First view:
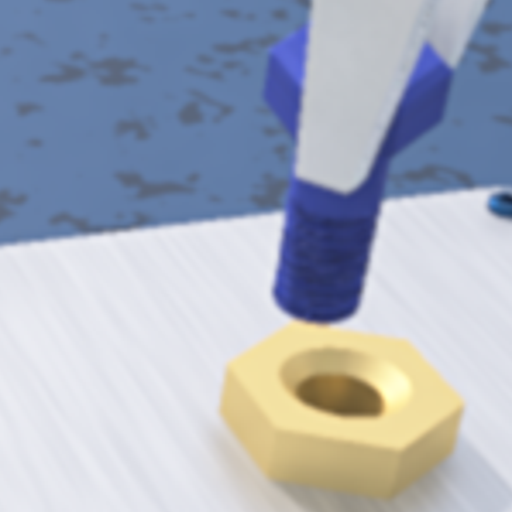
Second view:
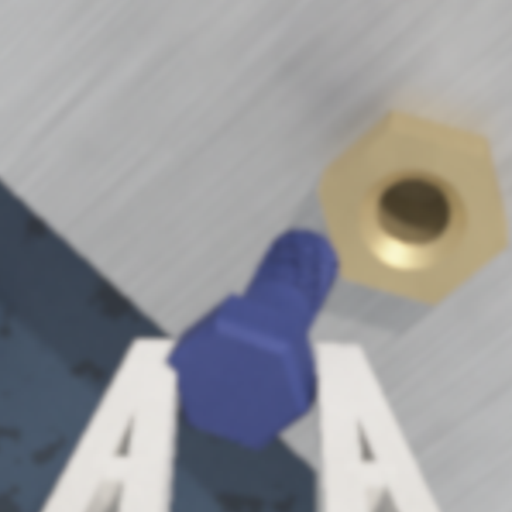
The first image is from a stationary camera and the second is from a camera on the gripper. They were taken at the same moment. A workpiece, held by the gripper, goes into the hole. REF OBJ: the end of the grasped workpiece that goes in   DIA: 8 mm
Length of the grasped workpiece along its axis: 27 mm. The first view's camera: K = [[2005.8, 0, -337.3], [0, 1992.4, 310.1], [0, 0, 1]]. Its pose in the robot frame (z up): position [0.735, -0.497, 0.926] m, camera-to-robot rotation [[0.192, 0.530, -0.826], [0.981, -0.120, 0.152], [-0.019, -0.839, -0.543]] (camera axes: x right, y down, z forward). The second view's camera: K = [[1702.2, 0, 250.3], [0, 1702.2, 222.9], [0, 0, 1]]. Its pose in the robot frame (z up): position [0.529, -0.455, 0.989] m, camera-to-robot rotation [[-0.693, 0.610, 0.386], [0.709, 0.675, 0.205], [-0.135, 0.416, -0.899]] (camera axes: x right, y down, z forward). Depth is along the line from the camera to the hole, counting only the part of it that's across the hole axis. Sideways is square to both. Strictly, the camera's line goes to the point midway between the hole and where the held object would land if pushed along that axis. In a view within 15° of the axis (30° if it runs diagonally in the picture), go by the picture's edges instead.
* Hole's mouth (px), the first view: (344, 382)
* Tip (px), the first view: (315, 299)
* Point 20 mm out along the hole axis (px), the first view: (380, 204)
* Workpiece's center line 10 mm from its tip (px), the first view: (332, 211)
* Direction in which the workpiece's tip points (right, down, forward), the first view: [0.07, 0.76, 0.65]
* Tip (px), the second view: (304, 259)
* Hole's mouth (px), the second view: (412, 219)
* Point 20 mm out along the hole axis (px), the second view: (403, 300)
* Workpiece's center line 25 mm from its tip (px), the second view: (239, 381)
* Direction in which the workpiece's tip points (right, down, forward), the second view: [0.27, -0.43, 0.86]
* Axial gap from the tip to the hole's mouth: 15 mm
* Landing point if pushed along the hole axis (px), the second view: (318, 202)
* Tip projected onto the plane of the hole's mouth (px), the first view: (290, 432)
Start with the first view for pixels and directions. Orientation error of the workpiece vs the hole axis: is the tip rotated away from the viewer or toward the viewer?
Away
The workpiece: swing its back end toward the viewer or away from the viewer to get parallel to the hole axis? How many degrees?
Away, 7.9°
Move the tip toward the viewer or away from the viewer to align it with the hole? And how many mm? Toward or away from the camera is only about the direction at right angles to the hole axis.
Away, 10 mm
